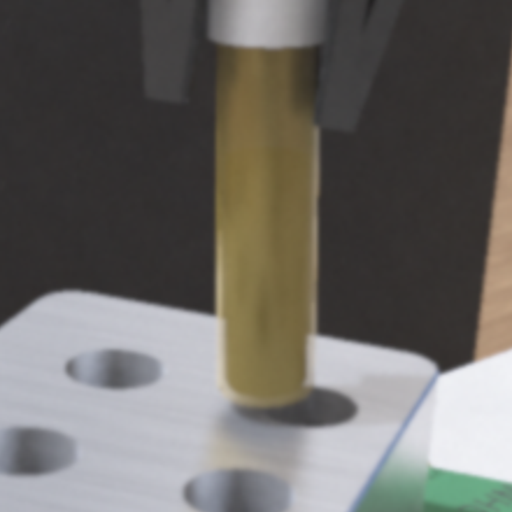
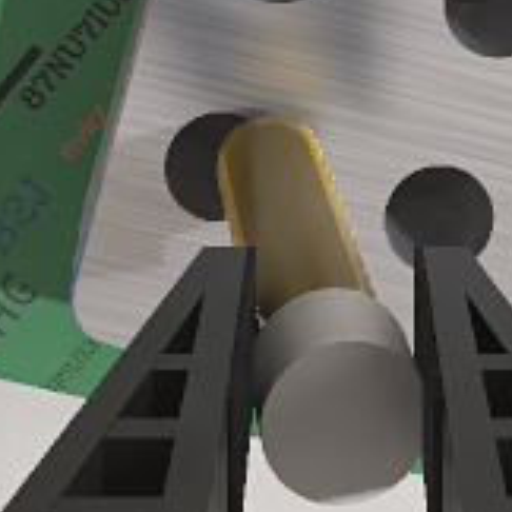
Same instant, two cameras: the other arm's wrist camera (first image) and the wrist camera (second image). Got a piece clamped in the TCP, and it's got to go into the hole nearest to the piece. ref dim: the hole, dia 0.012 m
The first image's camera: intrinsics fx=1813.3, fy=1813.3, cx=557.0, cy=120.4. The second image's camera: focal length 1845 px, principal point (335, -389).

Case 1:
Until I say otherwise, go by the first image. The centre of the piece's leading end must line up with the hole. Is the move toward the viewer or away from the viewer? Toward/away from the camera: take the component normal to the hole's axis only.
Away
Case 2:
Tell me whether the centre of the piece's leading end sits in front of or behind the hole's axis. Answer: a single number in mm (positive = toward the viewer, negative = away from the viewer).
1.0
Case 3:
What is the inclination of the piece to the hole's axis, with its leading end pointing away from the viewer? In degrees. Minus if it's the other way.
-3
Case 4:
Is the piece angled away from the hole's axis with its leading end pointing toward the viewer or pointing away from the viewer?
Toward
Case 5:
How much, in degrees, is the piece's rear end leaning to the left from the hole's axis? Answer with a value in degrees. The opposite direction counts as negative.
5
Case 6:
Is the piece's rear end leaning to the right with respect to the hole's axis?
No
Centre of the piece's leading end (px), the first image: (266, 391)
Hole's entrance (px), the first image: (308, 406)
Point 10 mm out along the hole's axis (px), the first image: (316, 328)
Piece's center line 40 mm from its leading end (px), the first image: (268, 57)
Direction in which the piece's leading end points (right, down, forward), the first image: [-0.04, 0.98, 0.21]
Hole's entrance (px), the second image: (220, 166)
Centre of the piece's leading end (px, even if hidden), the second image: (269, 162)
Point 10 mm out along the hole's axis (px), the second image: (221, 201)
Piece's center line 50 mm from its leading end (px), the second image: (343, 415)
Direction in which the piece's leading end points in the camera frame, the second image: [-0.15, -0.11, 0.98]
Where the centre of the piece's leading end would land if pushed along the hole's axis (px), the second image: (268, 155)
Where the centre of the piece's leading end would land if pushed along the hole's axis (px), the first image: (264, 406)
